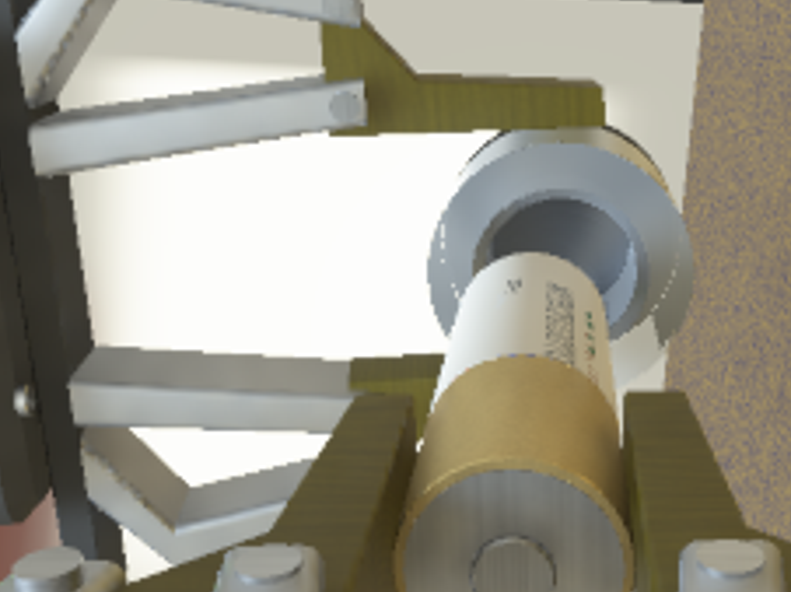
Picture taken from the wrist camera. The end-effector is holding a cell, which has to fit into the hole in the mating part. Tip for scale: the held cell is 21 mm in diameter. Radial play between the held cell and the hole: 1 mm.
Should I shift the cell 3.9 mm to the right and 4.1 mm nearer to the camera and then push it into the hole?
Yes. It's already straight, so go ahead.
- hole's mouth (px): (560, 276)
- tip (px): (531, 323)
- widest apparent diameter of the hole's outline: 154 px
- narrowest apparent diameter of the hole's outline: 147 px
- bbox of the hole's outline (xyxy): [483, 201, 636, 348]
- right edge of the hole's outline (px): (637, 279)
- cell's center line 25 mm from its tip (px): (527, 385)
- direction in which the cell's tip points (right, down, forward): [0.02, -0.31, 0.95]
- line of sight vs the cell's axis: 18°
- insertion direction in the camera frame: [0.02, -0.31, 0.95]
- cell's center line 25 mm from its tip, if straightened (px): (527, 385)
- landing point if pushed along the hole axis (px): (533, 302)
